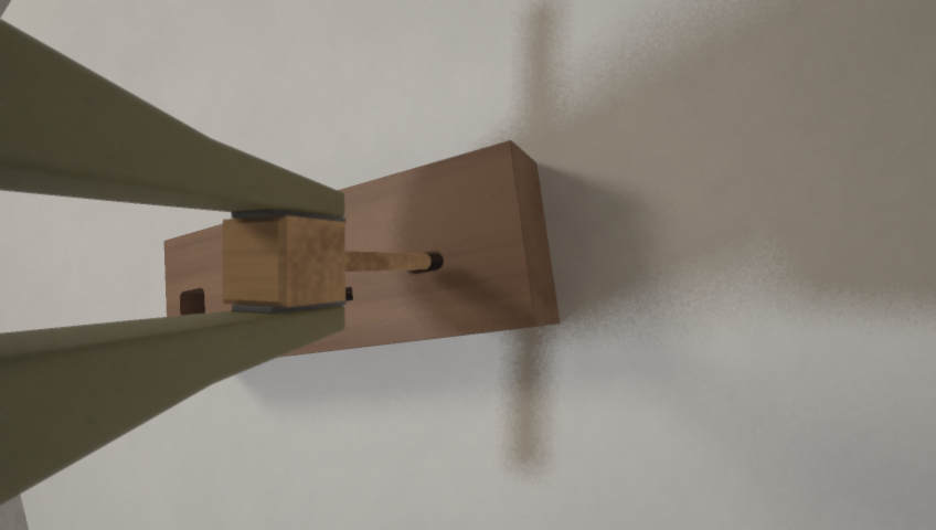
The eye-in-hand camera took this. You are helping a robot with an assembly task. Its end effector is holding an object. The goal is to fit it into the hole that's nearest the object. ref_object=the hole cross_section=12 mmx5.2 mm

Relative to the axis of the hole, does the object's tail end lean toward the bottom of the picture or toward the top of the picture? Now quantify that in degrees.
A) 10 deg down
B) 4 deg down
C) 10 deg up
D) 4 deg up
B

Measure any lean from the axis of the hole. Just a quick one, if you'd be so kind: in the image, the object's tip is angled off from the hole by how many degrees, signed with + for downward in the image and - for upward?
-4°

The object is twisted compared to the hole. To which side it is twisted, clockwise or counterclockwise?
Clockwise

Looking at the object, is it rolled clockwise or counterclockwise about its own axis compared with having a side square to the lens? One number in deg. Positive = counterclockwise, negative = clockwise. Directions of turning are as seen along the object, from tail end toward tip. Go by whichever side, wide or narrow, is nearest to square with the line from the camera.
0

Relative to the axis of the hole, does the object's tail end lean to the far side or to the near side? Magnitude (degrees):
1 deg to the near side
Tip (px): [413, 261]
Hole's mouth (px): [424, 263]
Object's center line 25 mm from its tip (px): [358, 261]
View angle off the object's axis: 31 deg
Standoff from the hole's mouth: 6.4 mm
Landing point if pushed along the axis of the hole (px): [424, 263]
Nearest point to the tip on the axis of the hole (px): [413, 261]
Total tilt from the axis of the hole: 5 deg
